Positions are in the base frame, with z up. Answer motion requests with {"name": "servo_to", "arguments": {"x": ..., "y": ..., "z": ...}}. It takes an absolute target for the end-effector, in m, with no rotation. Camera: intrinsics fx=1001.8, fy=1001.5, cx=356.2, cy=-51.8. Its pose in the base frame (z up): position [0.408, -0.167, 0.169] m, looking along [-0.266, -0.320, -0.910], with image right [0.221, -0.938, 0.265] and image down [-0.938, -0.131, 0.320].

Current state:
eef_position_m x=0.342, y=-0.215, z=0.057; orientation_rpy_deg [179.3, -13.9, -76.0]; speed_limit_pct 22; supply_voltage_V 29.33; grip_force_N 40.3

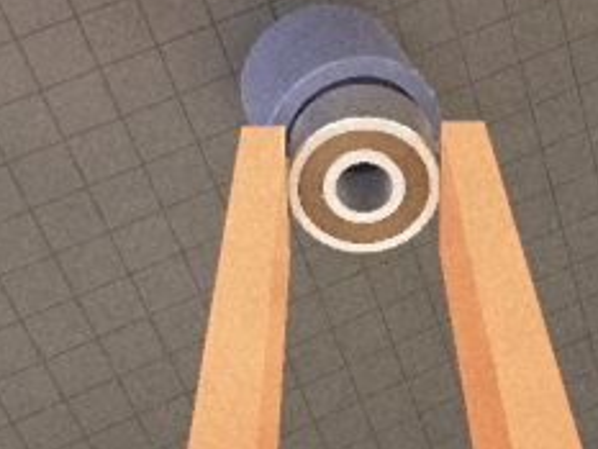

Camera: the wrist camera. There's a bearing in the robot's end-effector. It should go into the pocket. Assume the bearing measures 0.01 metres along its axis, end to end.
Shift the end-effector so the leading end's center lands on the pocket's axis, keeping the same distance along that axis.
{"name": "servo_to", "arguments": {"x": 0.342, "y": -0.215, "z": 0.057}}
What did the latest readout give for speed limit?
22%
